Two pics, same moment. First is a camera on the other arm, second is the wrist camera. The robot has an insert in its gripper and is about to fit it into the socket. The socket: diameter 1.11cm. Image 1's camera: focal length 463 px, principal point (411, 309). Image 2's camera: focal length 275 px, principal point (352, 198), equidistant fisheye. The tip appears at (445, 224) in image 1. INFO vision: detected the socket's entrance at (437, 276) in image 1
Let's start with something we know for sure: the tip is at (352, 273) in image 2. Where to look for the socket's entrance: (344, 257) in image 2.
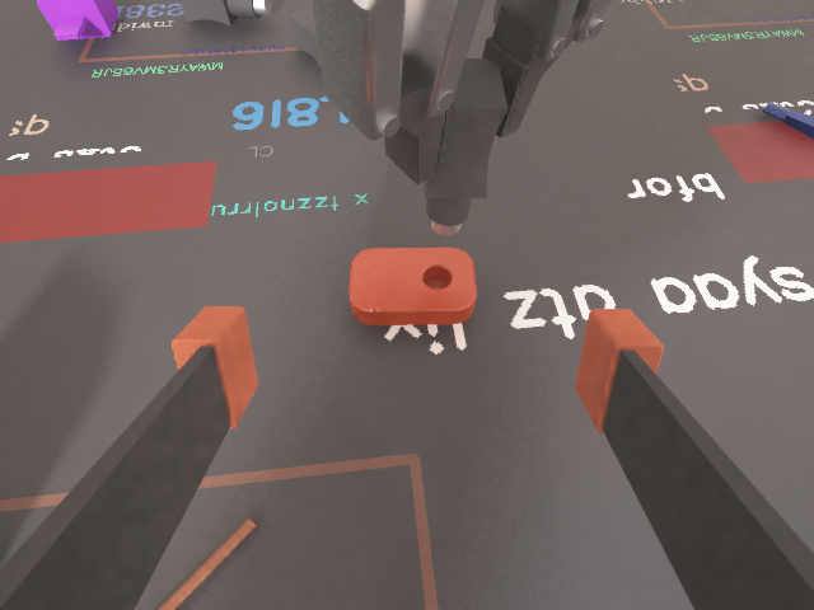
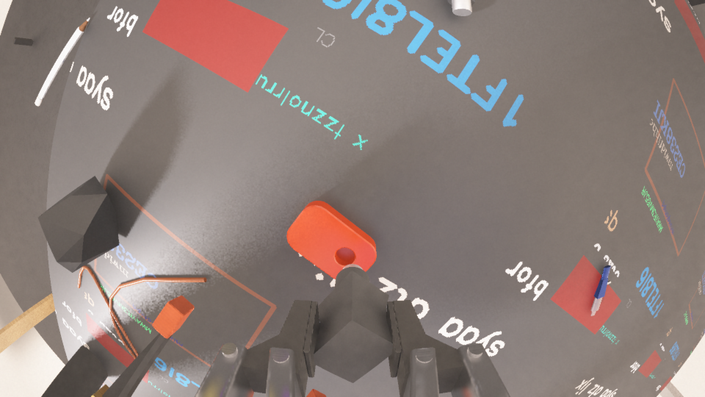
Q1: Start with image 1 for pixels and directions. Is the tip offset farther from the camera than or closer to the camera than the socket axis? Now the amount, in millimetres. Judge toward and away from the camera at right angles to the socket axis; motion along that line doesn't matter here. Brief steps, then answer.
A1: Image 1: tip at (445, 224), socket at (437, 276)
Image 2: tip at (352, 273), socket at (344, 257)
Let g be the gap along the axis, d the offset away from image 1's camera, and s the offset to the right in image 1
s ≈ 1.4 mm
In image 1 it looks 18.4 mm out along the axis: 0.59 g + 0.81 d - 0.01 s = 18.4
In image 2 it looks 7.1 mm out along the axis: 0.44 g - 0.71 d + 0.55 s = 7.1
Solving: g = 23.5 mm, d = 5.6 mm
So: Farther, 5.6 mm
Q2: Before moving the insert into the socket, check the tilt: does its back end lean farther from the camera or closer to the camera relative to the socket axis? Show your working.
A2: Tip at (445, 224)
50 mm back along its center line: (465, 90)
If it were straight, that would be at (459, 93)
The difference has a component of 3.5 px farther from the camera
At about 2.32 px/mm, that's 3.5 / 2.32 = 1.5 mm
Its back end leans asin(1.5 / 50) = 2° that way, so its tip points closer to the camera
So: Farther
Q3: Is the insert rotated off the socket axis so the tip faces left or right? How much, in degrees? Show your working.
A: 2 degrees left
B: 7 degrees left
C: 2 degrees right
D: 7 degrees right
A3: Tip at (445, 224)
50 mm back along its center line: (465, 90)
If it were straight, that would be at (459, 93)
The difference has a component of 5.8 px right
At about 3.86 px/mm, that's 5.8 / 3.86 = 1.5 mm
Its back end leans asin(1.5 / 50) = 2° that way, so its tip points left
So: A
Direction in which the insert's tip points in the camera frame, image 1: [-0.04, 0.55, 0.84]
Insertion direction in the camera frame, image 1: [-0.01, 0.52, 0.85]
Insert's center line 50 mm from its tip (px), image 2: (352, 350)
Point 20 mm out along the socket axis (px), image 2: (342, 275)
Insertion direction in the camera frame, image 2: [0.04, -0.24, 0.97]
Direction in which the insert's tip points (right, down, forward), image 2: [0.00, -0.24, 0.97]
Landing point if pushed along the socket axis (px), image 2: (354, 252)
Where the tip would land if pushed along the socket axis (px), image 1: (441, 265)
